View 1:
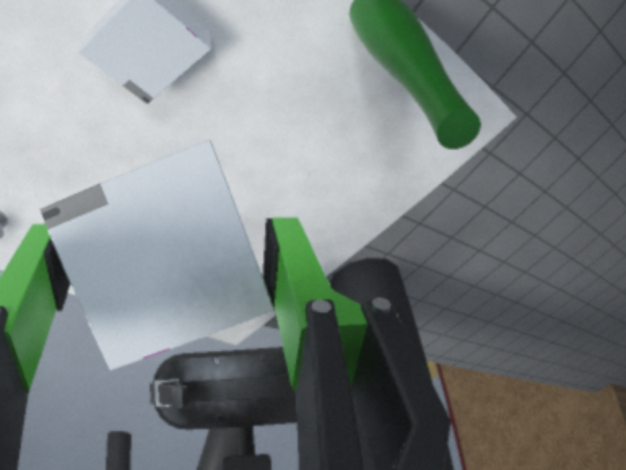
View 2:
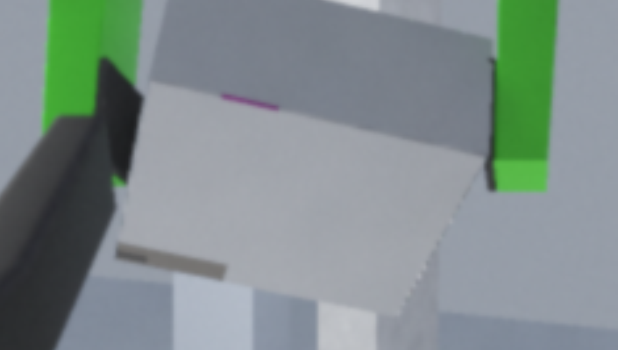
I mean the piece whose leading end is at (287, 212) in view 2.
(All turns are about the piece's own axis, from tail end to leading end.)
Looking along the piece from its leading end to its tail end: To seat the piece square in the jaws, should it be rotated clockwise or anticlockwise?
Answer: Anticlockwise

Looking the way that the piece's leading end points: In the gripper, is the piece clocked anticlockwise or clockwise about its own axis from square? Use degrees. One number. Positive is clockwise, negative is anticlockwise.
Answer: -19.9
